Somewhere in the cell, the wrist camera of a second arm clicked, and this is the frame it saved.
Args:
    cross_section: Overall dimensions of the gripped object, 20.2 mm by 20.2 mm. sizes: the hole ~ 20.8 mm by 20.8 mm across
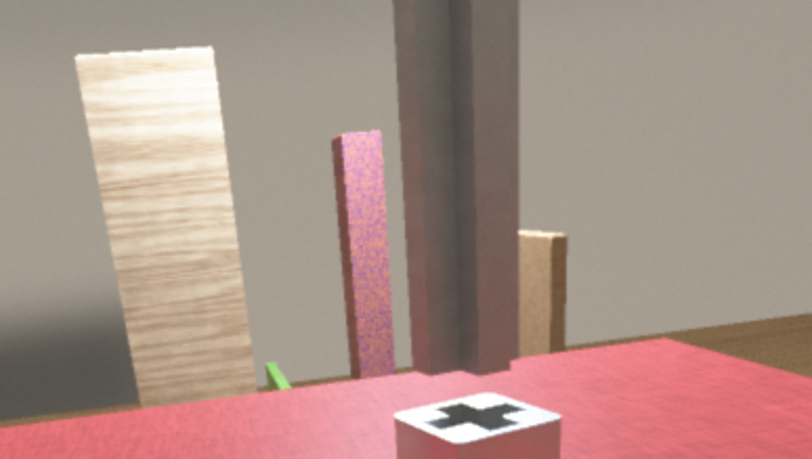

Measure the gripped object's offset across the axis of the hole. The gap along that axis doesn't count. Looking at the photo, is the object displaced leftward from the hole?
Yes
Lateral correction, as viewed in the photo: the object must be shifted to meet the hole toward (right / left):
Right
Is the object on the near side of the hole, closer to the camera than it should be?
No
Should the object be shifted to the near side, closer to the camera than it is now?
Yes
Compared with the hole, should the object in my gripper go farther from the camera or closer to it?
It should go closer to the camera.
